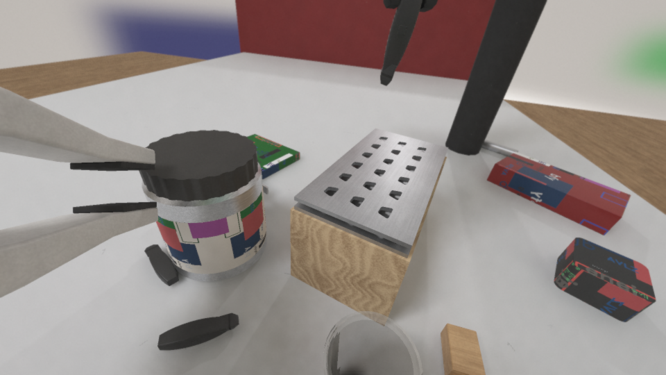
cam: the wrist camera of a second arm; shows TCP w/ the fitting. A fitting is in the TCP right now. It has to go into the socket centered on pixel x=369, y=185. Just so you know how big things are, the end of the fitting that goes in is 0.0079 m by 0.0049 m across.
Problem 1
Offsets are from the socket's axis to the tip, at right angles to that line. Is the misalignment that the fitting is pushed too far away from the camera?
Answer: No
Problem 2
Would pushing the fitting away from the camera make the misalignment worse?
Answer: No
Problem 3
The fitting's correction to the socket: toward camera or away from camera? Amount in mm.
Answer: Away from camera, 7.1 mm.
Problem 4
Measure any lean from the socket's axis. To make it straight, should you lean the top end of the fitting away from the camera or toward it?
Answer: away
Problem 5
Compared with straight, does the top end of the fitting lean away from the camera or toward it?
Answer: toward
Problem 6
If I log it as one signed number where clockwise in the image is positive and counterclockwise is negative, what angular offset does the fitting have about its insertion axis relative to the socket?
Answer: -18°
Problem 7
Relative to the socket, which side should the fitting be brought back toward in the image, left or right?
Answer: Right
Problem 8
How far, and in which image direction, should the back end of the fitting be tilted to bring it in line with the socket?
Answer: 8° to the left
